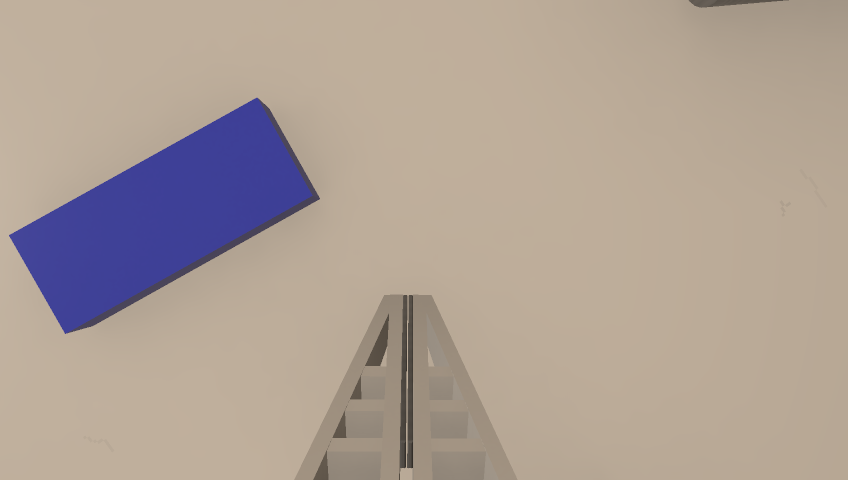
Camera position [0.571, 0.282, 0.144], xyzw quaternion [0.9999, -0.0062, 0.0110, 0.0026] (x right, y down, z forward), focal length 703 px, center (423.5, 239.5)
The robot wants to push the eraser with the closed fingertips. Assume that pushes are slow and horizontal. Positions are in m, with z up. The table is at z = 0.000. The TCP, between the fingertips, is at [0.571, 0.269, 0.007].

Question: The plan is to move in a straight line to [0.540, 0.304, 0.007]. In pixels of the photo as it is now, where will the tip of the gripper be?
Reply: [249, 129]

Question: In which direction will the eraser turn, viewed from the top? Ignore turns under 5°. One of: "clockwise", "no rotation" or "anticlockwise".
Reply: anticlockwise
